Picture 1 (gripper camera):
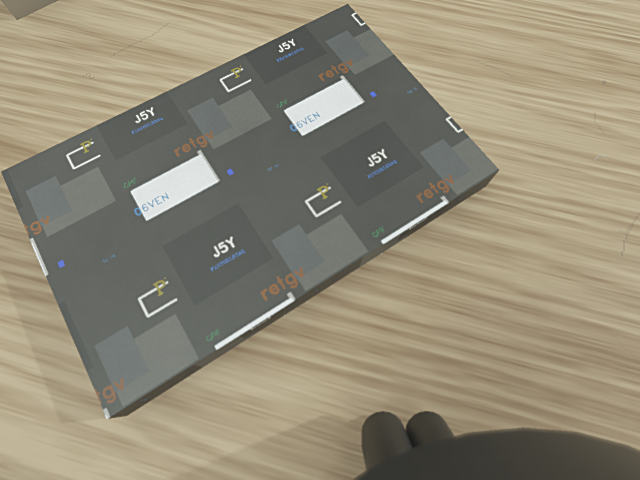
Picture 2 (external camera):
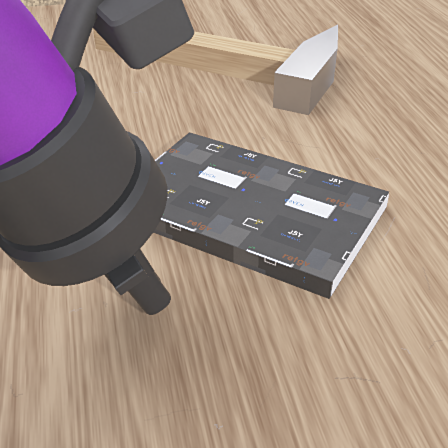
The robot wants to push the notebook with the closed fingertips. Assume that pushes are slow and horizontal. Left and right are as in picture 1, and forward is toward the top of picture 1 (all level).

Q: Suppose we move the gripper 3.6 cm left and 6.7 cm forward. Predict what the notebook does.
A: It slides along with almost no turn.

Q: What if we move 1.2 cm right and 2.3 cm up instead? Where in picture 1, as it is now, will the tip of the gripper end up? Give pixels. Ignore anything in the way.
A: [470, 447]
